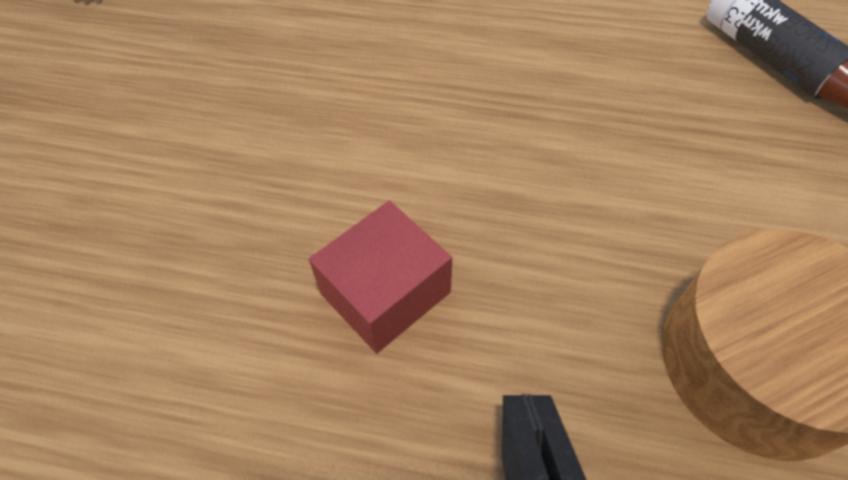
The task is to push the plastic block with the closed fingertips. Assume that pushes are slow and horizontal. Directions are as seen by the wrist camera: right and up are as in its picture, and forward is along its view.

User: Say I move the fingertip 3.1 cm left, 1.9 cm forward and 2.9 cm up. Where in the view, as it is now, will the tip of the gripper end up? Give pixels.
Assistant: [400, 301]

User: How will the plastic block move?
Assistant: It slides along with almost no turn.
